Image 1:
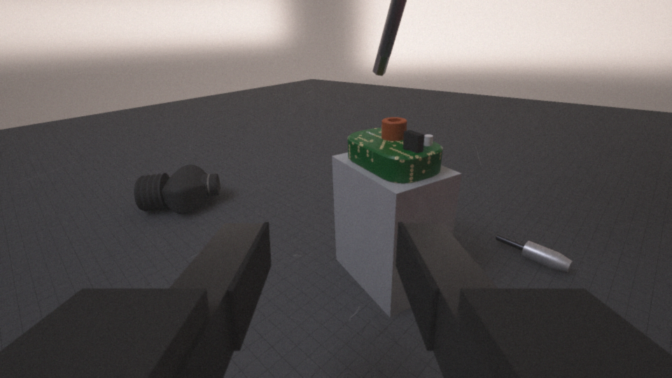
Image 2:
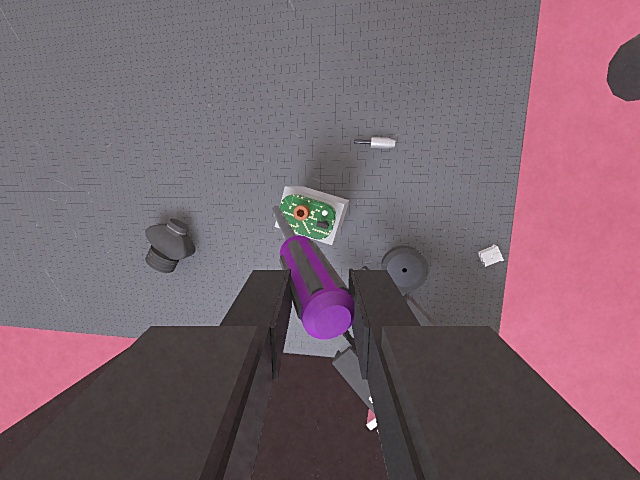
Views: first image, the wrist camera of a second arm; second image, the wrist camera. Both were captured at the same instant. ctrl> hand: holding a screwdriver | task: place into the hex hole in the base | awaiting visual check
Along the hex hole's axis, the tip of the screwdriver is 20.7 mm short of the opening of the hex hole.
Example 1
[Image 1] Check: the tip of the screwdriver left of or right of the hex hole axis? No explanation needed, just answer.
left

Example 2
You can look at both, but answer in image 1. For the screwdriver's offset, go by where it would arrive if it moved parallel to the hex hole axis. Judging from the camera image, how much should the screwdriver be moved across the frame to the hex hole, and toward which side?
8 mm toward the right
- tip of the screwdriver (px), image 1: (378, 72)

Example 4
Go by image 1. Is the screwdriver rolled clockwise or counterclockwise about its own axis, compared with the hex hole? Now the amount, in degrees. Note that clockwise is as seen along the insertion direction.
Can't tell exactly from this view: probably between 4° clockwise and 26° counterclockwise. I'd look again from closer, or from another side.
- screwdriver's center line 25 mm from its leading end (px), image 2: (280, 218)
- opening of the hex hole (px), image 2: (300, 213)
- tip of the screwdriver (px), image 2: (276, 209)
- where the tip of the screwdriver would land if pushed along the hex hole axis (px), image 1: (377, 114)
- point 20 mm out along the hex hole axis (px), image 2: (294, 215)
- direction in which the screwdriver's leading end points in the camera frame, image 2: [-0.26, -0.34, 0.90]
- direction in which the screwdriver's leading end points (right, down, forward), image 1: [-0.15, 0.64, 0.76]
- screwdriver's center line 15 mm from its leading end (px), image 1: (386, 43)
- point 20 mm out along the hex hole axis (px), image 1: (396, 77)
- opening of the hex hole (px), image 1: (394, 120)

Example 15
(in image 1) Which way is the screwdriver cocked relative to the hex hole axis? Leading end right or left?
left

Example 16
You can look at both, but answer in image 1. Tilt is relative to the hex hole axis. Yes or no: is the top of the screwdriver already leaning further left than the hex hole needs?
no
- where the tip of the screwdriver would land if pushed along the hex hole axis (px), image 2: (284, 207)

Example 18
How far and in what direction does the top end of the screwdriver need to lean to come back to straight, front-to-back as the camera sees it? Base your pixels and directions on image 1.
23° away from the camera

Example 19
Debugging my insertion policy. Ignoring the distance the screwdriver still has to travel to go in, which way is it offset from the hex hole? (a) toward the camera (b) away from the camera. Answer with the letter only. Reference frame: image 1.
b
